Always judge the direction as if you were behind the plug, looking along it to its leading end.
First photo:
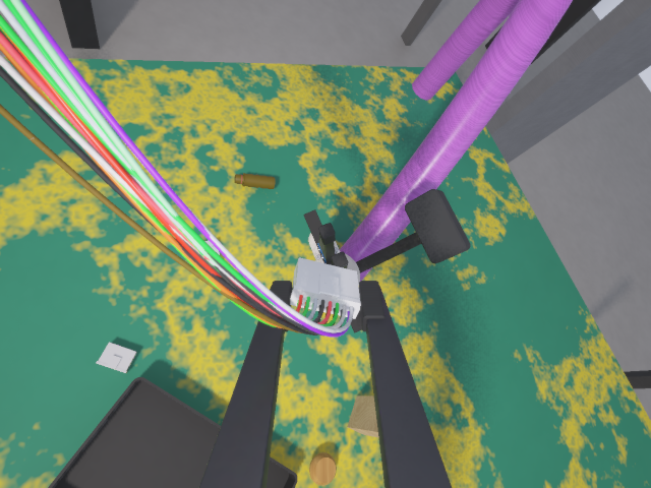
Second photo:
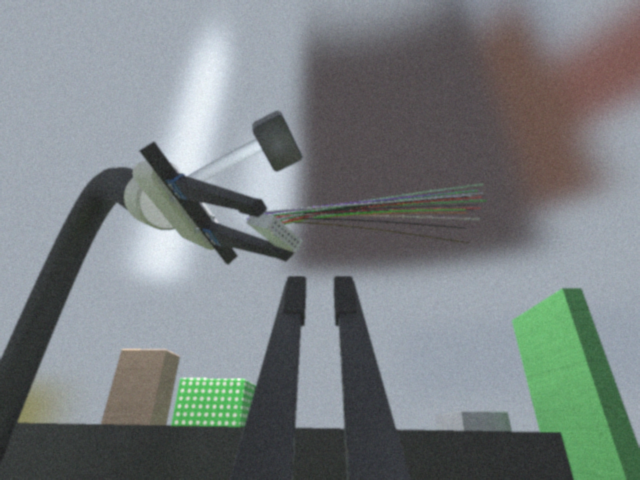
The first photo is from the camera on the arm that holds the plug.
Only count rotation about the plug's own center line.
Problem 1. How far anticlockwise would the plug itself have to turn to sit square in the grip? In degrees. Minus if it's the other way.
17

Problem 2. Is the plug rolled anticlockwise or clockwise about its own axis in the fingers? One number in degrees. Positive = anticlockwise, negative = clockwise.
-17
